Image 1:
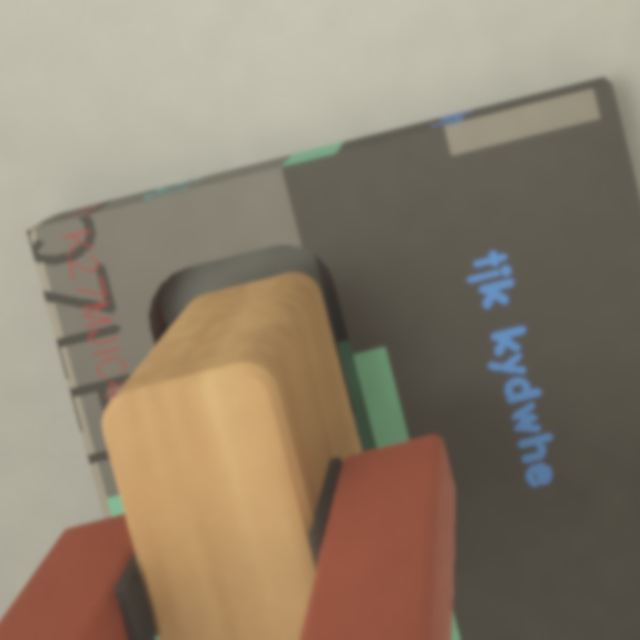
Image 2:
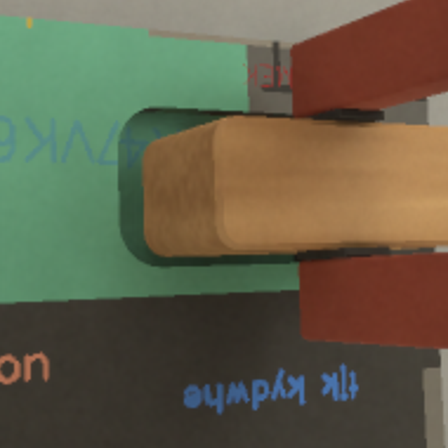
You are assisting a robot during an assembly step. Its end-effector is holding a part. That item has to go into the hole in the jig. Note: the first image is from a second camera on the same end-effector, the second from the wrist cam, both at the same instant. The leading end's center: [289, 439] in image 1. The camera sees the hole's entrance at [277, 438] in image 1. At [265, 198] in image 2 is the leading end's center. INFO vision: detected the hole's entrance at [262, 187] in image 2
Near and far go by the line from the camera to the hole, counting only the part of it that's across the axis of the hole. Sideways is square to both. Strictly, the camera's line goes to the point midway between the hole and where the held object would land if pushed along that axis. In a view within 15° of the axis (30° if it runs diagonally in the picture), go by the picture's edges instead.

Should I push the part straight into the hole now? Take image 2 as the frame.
Yes. It's lined up and straight, so slide it straight in.
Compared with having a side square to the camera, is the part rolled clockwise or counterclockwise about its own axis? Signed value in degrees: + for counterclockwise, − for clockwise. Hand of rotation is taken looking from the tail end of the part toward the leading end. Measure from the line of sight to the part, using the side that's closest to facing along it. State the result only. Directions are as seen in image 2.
-8
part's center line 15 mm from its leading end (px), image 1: [264, 504]
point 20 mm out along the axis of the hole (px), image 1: [241, 528]
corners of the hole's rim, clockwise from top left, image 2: [116, 104], [384, 119], [390, 260], [120, 268]
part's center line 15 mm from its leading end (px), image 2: [307, 191]
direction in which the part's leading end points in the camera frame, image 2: [-0.51, 0.11, 0.86]
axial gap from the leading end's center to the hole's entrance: 1.1 mm
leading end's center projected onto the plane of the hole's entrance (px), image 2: [262, 198]
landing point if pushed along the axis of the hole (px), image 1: [290, 435]
